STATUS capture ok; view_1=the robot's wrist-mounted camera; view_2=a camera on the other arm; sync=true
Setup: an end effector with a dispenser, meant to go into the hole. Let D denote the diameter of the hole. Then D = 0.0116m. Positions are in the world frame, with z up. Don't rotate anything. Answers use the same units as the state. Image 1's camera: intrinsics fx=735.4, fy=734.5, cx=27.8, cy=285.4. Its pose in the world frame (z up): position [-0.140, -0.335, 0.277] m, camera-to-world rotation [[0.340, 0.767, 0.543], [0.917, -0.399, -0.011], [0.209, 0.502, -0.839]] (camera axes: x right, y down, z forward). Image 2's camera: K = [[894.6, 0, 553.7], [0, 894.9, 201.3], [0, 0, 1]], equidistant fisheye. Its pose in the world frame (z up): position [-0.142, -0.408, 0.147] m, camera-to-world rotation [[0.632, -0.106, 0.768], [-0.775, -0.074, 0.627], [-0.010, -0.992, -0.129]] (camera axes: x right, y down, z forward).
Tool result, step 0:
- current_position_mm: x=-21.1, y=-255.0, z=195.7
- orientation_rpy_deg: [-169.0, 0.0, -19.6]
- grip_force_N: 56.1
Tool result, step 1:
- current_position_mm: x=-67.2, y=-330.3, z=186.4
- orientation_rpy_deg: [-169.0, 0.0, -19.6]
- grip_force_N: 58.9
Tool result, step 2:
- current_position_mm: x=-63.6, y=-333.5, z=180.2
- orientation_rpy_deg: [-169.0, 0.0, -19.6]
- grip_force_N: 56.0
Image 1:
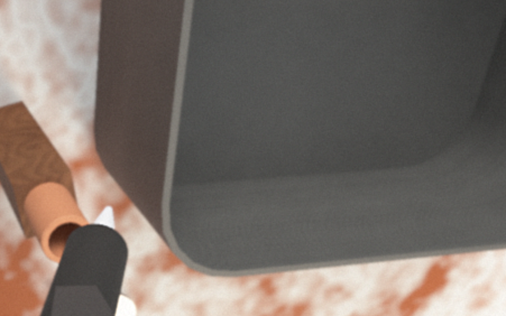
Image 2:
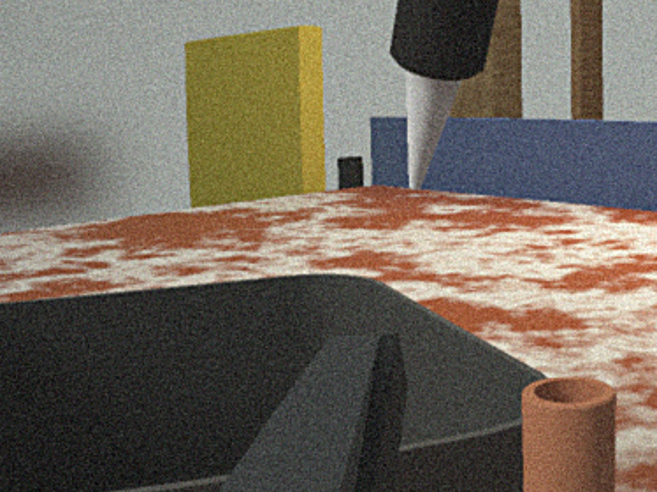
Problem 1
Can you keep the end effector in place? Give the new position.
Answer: x=-63.6, y=-333.5, z=180.2
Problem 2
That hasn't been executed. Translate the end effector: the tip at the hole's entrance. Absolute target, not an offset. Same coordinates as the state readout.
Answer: x=-39.5, y=-342.0, z=145.1
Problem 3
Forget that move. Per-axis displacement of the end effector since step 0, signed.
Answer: x=-42.5, y=-78.5, z=-15.5
